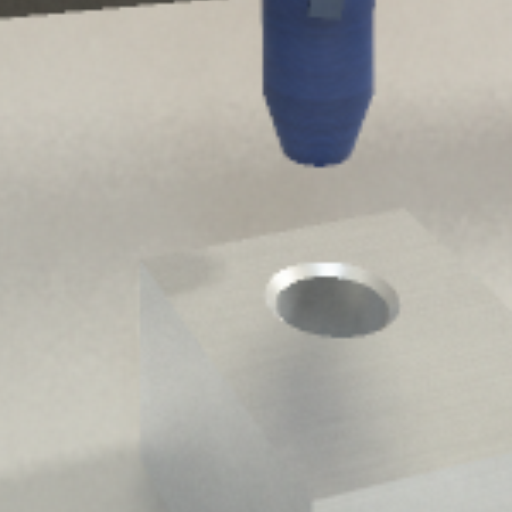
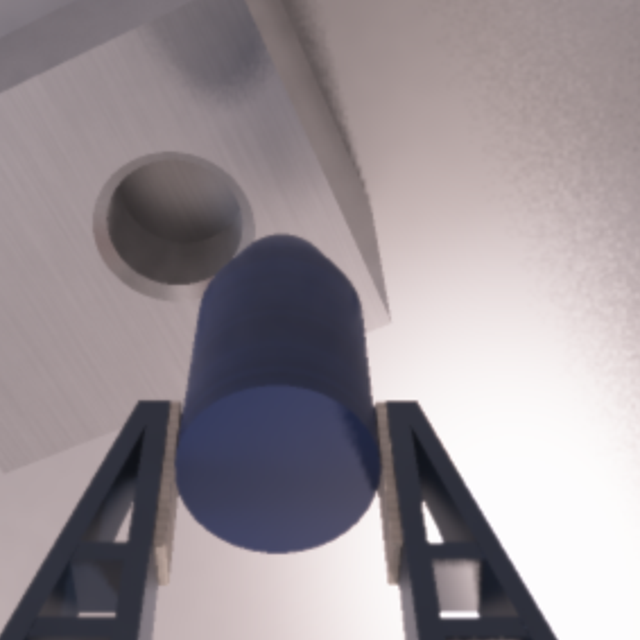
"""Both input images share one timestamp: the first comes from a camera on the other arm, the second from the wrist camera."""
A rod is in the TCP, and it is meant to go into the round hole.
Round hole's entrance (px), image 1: (332, 298)
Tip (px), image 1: (316, 149)
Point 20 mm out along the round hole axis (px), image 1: (335, 207)
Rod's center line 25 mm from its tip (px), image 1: (317, 34)
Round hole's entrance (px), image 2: (173, 229)
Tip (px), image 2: (281, 280)
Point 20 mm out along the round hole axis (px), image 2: (163, 288)
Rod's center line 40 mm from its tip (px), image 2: (278, 439)
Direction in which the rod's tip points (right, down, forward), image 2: [0.01, -0.53, 0.85]
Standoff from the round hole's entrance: 23.0 mm
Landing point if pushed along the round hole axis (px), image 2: (281, 213)
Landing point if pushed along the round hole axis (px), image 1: (313, 250)
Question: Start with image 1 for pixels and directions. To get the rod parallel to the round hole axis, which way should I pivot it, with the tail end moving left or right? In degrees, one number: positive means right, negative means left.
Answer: 1
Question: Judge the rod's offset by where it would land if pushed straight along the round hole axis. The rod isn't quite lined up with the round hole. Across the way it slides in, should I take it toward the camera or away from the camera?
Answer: toward
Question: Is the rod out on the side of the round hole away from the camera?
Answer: Yes
